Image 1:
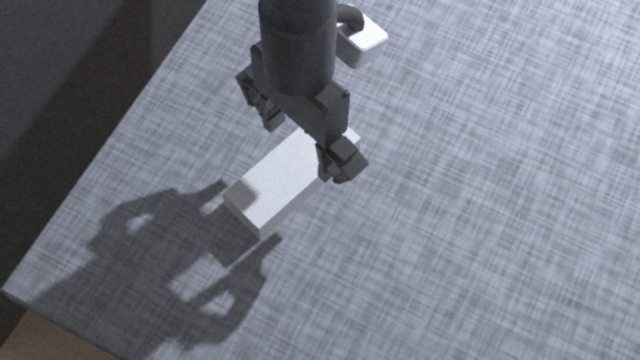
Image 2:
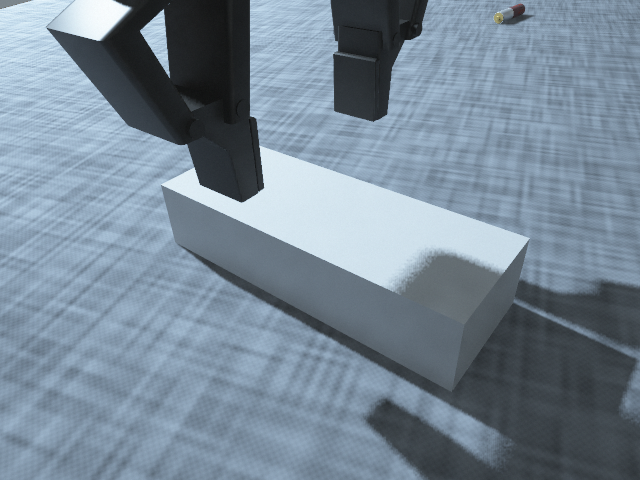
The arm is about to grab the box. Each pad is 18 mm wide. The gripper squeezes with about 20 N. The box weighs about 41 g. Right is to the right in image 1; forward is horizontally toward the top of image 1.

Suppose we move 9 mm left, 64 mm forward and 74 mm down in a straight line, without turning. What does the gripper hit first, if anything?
The box
